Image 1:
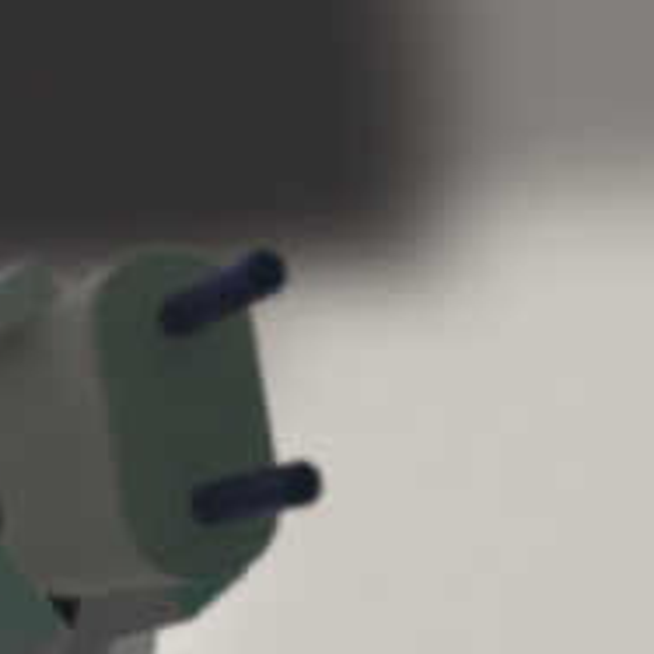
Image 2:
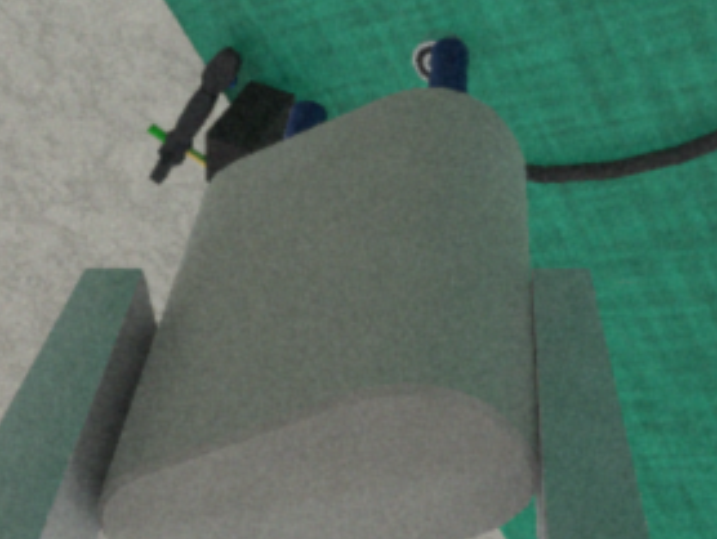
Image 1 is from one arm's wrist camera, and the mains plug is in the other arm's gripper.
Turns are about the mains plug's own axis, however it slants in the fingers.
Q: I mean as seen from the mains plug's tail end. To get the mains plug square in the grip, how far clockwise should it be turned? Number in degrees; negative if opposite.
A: 28
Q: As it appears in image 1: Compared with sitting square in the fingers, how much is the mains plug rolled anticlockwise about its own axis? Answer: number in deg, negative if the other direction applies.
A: -28
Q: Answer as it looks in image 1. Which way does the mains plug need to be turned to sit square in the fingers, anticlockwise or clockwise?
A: Anticlockwise
